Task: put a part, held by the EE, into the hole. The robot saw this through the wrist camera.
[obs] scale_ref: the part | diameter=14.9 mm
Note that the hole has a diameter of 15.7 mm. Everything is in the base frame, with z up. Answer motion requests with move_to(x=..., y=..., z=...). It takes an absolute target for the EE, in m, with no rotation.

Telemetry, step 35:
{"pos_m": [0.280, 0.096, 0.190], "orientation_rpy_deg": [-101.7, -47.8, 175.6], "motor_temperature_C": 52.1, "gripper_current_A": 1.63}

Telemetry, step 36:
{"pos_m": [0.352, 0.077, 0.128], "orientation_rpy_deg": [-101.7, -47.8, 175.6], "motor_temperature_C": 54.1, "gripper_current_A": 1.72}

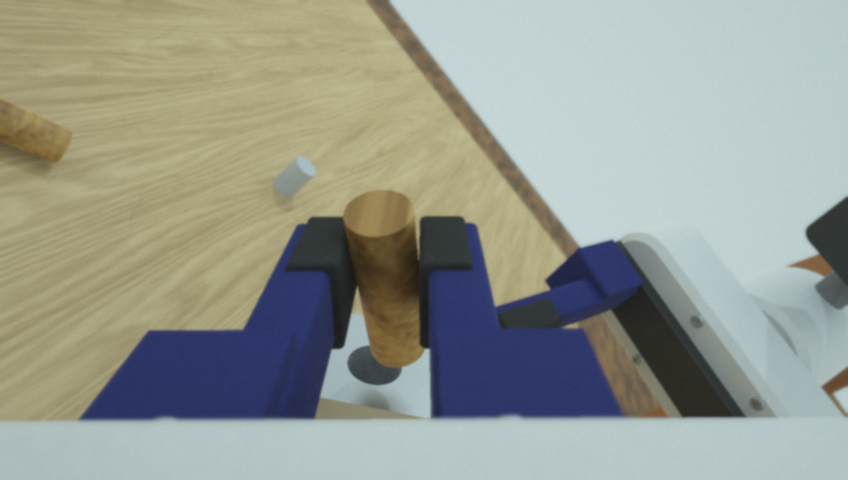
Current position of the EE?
[0.352, 0.077, 0.128]
